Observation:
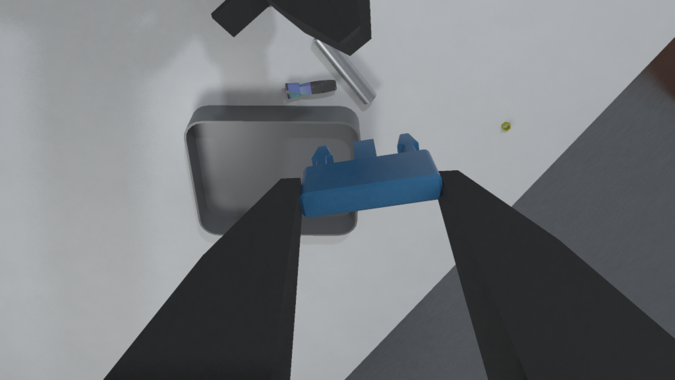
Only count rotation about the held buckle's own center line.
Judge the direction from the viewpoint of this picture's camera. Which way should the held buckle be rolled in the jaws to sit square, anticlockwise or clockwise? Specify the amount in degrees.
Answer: 6° clockwise
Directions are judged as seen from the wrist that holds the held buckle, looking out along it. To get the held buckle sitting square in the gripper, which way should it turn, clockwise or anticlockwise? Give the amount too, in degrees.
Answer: 6° clockwise
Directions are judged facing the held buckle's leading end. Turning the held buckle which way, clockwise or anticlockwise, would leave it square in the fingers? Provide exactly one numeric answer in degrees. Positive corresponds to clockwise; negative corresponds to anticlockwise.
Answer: -6
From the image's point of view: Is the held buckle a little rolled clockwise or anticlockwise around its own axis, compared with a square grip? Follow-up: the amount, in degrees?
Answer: 6° anticlockwise
